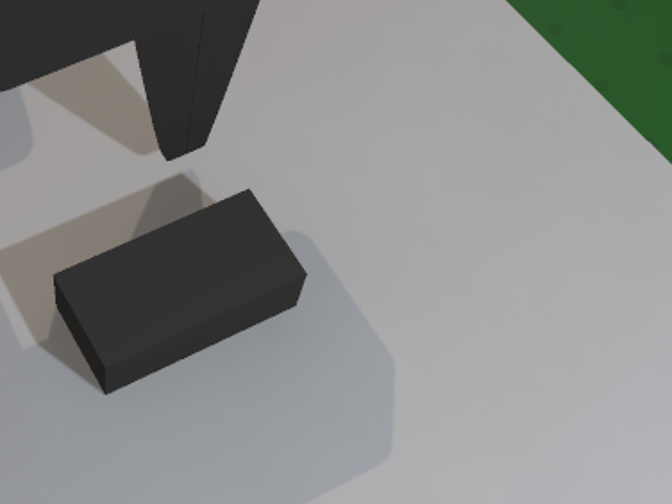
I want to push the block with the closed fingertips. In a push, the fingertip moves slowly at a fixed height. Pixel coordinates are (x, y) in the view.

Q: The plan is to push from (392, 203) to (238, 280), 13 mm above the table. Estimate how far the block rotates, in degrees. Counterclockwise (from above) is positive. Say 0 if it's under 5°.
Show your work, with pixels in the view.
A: In the view, it goes mostly left.
The center of mass is at (178, 290). Projected to the push's height, it's at (179, 283).
The push's line passes below the center of mass.
Pushing left, below the center of mass, turns it clockwise.
Answer: -6
